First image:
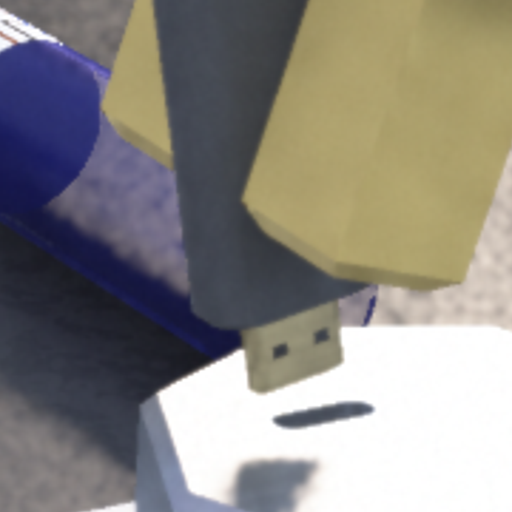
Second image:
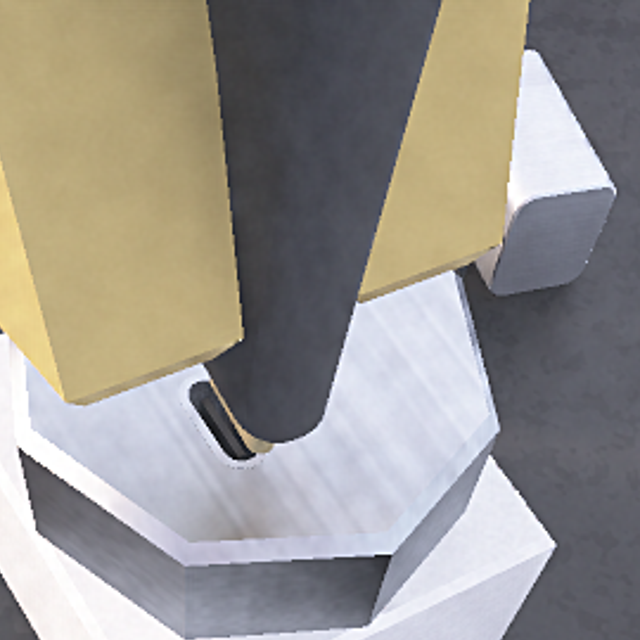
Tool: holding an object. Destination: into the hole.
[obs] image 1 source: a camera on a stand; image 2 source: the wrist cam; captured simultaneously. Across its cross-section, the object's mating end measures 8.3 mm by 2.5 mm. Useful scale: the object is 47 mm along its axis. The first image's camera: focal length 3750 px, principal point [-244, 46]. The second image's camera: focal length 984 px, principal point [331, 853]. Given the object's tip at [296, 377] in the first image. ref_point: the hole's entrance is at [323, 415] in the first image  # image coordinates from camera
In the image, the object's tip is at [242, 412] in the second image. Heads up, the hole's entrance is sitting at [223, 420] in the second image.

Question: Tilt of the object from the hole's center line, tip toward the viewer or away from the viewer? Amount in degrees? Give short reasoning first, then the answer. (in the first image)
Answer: If it were straight, the object would be seen about 66° from end-on
It's seen about 64° from end-on
Its tail end leans 66 - 64 = 2° toward the viewer, so its tip points away from the viewer
Answer: 2 degrees away

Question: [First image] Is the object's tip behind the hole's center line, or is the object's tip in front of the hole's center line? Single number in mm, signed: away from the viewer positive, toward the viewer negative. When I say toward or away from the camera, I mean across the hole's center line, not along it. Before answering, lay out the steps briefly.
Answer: The first image: tip at [296, 377], hole at [323, 415]
The second image: tip at [242, 412], hole at [223, 420]
Let g be the gap along the axis, d the offset away from the first image's camera, and s the offset to the right in the first image
s ≈ -2.2 mm
In the first image it looks 2.7 mm out along the axis: 0.91 g + 0.42 d = 2.7
In the second image it looks 1.5 mm across the axis (right is positive): -1.0 d + 0.03 s = 1.5
Solving: g = 3.7 mm, d = -1.6 mm
Answer: -1.6

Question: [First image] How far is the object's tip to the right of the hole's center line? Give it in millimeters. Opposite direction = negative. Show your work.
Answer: Tip at [296, 377], hole at [323, 415]
Gap along the axis ≈ 3.7 mm
Pushed straight in, it lands at [294, 421]
Its miss has a component of 29.1 px to the left
Scale that way ≈ 13.23 px/mm
Offset = 29.1 / 13.23 = 2.2 mm
Answer: -2.2

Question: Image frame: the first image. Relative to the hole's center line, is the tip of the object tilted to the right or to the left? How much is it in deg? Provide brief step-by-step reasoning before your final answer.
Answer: Tip at [296, 377]
20 mm back along its center line: [268, 136]
If it were straight, that would be at [311, 131]
The difference has a component of 43.4 px to the left
At about 13.62 px/mm, that's 43.4 / 13.62 = 3.2 mm
Its tail end leans asin(3.2 / 20) = 9° that way, so its tip points to the right
Answer: 9 degrees right

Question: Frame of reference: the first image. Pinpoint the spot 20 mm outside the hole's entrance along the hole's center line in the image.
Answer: [339, 172]

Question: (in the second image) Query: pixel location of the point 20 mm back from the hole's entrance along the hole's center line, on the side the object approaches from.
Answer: [234, 207]

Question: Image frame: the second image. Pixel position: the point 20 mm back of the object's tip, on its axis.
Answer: [269, 225]

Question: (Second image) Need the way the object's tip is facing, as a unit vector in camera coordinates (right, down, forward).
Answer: [-0.17, 0.15, 0.97]

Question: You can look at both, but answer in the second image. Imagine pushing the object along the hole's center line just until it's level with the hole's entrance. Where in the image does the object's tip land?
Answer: [239, 443]
